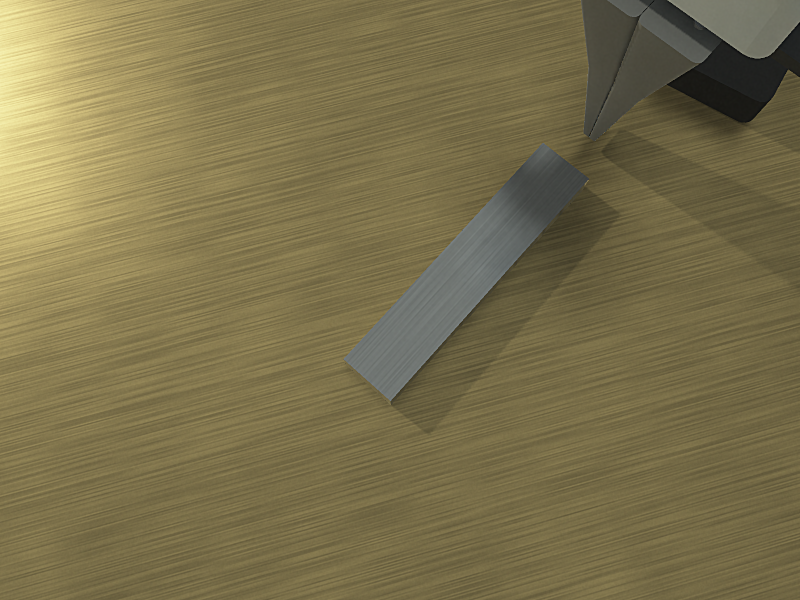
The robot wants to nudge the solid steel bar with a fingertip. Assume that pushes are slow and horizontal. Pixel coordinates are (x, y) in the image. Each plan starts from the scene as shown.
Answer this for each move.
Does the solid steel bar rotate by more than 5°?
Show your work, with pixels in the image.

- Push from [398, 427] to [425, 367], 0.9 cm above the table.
Center of mass: [468, 270]
The line of the push goes through the center of mass.
That leaves almost no lever to turn it.
Answer: No

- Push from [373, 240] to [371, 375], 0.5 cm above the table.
Center of mass: [468, 270]
Looking along the push, its line passes 4.2 cm right of the center of mass.
Pushing on the right turns it counterclockwise.
Answer: Yes

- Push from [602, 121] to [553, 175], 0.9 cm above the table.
Center of mass: [468, 270]
The line of the push goes through the center of mass.
That leaves almost no lever to turn it.
Answer: No

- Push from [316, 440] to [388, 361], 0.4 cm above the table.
Center of mass: [468, 270]
The line of the push goes through the center of mass.
That leaves almost no lever to turn it.
Answer: No

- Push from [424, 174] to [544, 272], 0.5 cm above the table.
Center of mass: [468, 270]
Looking along the push, its line passes 2.2 cm left of the center of mass.
Pushing on the left turns it clockwise.
Answer: Yes

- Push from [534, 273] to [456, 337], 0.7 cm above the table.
Center of mass: [468, 270]
Looking along the push, its line passes 1.9 cm left of the center of mass.
The fingertip meets that side 81° from head-on, so it slides along it, and the force ends up near the center of mass.
Answer: No
